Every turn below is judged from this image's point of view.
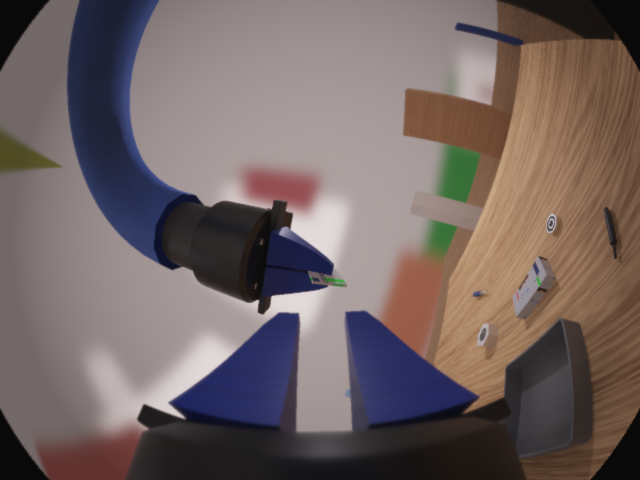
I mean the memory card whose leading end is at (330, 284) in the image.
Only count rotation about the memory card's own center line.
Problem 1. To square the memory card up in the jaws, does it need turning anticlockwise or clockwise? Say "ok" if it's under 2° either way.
ok
